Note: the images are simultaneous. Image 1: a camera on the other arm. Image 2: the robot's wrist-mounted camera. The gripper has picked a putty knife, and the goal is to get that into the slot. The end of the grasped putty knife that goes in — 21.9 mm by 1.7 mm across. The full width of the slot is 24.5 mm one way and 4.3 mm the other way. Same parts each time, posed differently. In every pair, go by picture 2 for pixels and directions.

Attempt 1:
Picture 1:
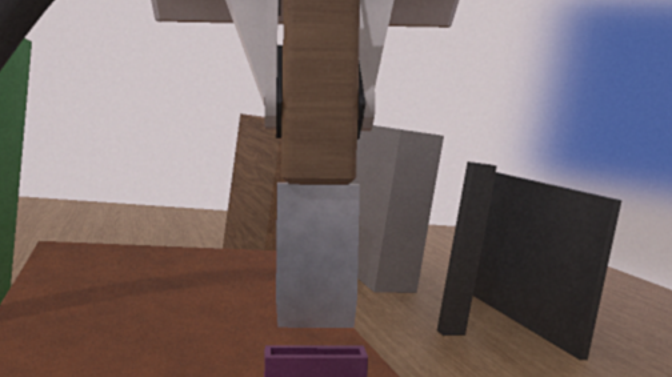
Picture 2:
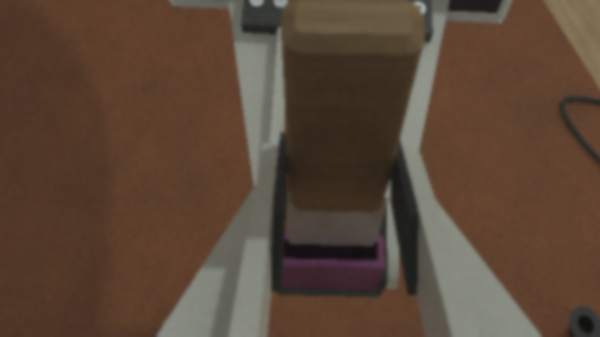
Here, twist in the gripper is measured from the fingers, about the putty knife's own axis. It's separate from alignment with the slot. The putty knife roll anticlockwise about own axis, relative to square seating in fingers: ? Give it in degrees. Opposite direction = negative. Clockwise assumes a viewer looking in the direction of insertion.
0

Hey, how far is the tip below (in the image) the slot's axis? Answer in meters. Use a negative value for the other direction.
0.0000

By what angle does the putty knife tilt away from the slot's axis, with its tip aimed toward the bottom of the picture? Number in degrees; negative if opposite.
0

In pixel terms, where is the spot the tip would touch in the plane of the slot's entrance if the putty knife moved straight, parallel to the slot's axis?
(330, 250)

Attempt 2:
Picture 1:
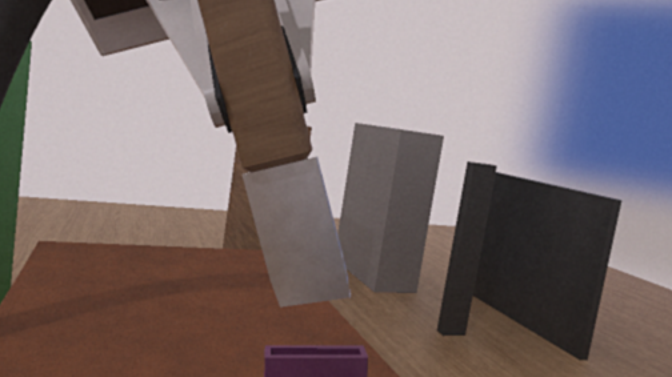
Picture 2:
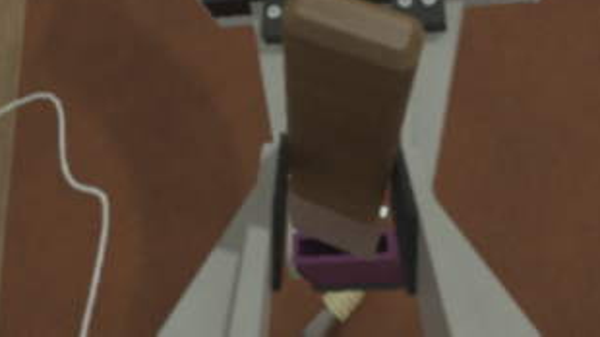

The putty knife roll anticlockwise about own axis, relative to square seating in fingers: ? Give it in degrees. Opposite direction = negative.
-20

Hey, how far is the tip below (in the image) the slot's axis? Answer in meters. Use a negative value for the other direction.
0.0025

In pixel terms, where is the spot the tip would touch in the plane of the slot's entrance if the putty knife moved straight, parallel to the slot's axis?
(343, 256)
